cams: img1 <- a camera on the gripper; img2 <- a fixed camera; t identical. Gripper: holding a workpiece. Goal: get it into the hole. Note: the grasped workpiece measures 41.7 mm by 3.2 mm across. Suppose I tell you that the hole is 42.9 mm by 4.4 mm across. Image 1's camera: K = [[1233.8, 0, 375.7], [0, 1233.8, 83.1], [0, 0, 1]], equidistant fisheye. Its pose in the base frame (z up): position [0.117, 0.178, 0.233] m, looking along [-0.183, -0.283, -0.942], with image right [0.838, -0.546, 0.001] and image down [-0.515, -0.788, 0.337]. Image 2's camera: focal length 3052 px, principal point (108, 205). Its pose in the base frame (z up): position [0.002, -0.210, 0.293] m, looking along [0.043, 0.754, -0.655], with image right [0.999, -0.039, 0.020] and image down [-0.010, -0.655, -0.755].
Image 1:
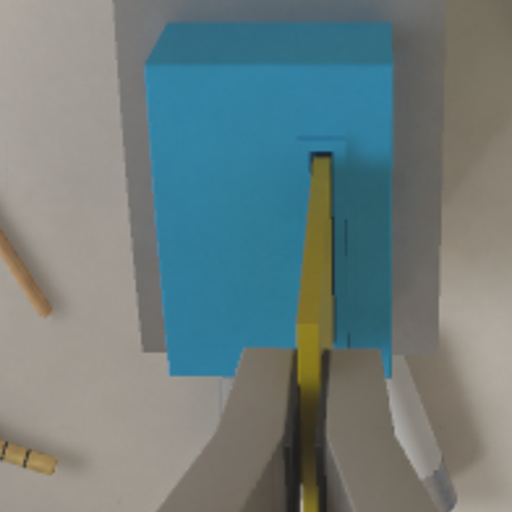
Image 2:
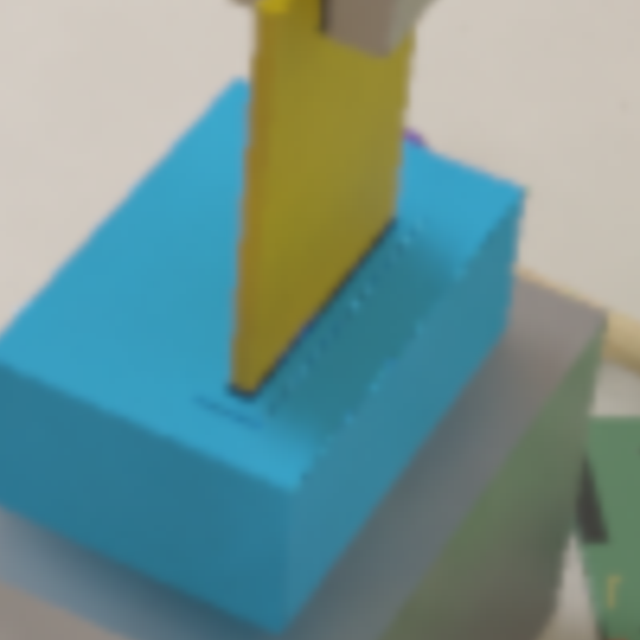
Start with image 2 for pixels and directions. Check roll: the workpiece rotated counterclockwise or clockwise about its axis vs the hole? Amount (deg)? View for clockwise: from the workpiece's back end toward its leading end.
0.0°
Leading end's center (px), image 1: (323, 254)
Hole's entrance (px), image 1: (323, 251)
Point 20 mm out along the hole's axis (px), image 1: (319, 300)
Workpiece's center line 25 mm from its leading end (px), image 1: (319, 319)
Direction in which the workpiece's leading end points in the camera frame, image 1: [-0.01, -0.34, 0.94]
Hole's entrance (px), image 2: (313, 302)
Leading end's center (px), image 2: (315, 295)
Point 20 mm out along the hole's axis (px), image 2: (323, 189)
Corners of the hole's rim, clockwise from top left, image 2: (372, 207), (400, 218), (251, 404), (221, 391)
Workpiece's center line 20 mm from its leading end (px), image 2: (325, 182)
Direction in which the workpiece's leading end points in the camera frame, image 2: [-0.02, 0.75, 0.66]
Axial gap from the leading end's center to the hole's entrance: 1 mm
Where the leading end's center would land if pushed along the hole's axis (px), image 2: (314, 303)
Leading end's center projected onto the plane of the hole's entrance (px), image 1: (323, 251)
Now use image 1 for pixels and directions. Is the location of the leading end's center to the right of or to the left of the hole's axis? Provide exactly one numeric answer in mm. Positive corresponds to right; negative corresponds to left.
0
